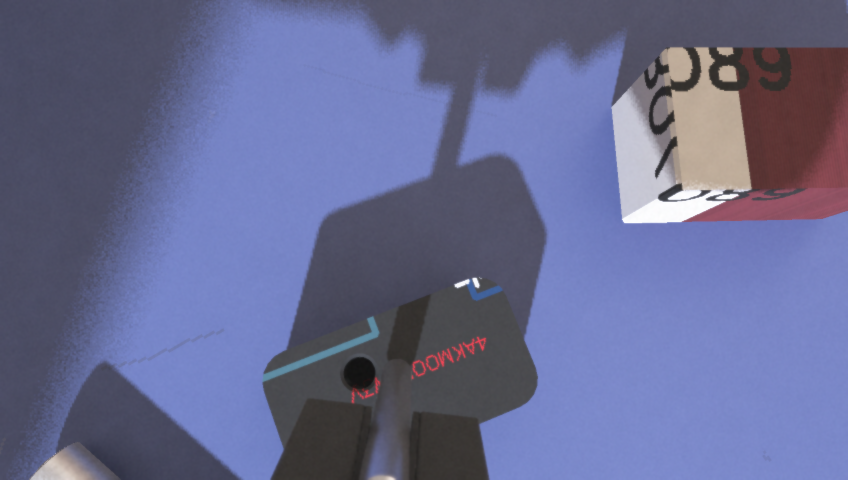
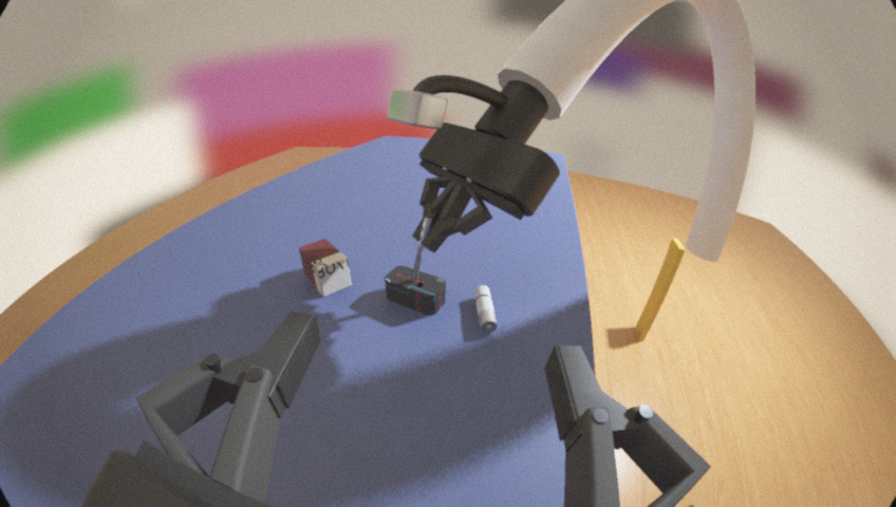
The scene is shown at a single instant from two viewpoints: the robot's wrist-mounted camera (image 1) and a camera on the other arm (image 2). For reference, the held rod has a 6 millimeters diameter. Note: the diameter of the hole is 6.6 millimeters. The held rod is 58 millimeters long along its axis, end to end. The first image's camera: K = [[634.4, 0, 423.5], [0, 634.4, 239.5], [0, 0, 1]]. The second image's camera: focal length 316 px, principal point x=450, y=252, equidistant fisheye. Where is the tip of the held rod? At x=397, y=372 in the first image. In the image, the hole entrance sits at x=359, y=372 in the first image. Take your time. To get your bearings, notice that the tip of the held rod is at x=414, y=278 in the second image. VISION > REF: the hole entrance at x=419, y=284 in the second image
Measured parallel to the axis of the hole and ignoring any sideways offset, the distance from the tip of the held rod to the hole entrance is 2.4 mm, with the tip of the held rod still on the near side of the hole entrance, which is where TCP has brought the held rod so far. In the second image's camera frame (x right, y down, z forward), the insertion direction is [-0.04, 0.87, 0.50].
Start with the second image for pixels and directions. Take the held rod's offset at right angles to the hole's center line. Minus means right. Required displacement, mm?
-4.5 mm
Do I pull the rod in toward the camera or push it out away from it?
Pull it in toward the camera, 6.2 mm.
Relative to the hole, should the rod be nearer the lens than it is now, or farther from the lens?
Nearer
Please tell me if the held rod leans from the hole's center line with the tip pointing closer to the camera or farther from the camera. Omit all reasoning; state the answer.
Closer
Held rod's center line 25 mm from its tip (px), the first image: x=392, y=411
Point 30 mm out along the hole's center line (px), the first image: x=353, y=376
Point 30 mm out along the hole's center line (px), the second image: x=419, y=255
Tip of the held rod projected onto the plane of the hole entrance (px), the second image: x=414, y=280
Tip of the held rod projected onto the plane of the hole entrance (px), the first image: x=396, y=372
